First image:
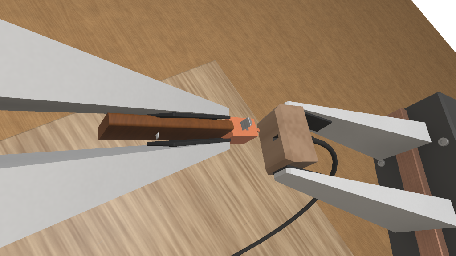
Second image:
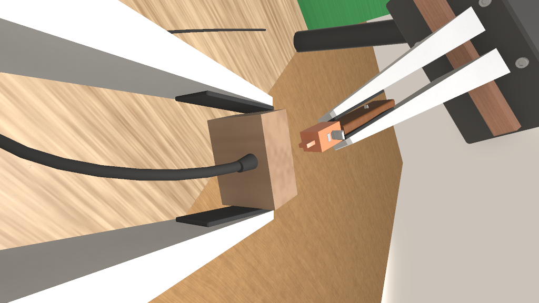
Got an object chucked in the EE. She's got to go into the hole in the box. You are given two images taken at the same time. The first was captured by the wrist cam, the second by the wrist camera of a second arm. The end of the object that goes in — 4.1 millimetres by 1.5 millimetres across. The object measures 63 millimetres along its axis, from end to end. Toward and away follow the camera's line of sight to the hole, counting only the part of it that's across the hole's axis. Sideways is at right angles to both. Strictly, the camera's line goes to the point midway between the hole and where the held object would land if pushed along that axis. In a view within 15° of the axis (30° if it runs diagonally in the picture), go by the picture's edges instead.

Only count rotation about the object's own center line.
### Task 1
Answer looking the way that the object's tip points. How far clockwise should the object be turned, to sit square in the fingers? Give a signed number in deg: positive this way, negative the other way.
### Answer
22
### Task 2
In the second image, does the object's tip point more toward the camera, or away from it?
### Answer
toward
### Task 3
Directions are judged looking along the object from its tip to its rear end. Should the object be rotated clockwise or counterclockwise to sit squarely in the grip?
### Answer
counterclockwise
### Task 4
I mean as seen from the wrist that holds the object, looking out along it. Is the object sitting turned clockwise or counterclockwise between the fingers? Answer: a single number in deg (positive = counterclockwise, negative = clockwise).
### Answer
22
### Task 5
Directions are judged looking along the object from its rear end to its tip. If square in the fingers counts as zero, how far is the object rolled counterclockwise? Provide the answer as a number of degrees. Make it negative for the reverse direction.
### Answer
22
